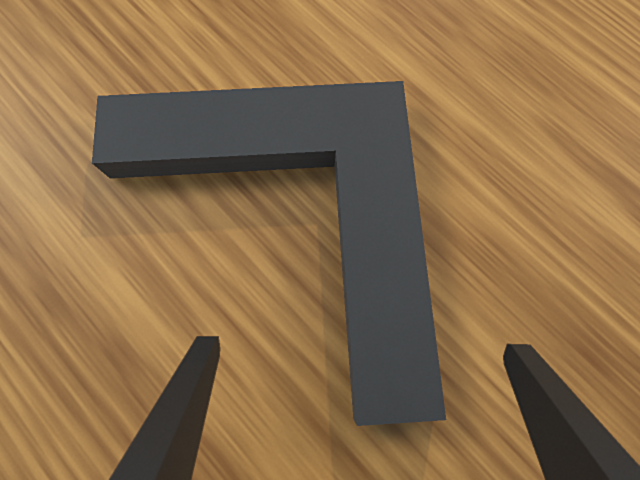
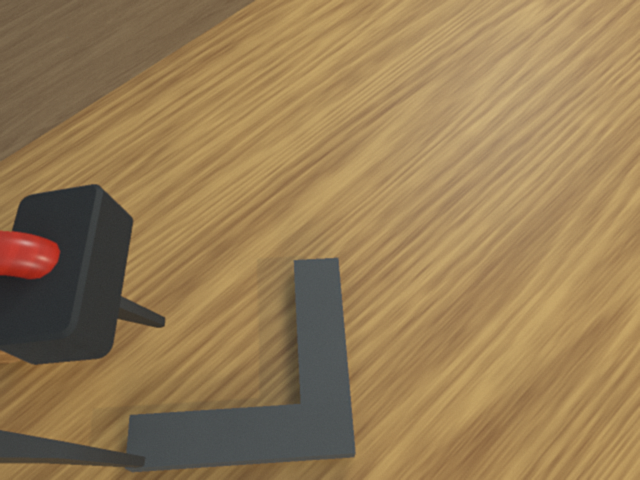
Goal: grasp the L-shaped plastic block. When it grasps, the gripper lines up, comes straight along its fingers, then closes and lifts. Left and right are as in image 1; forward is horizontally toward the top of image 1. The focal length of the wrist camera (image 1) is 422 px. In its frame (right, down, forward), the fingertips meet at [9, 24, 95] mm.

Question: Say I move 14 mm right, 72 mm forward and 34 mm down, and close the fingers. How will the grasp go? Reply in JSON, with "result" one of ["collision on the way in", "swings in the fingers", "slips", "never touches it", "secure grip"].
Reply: {"result": "never touches it"}
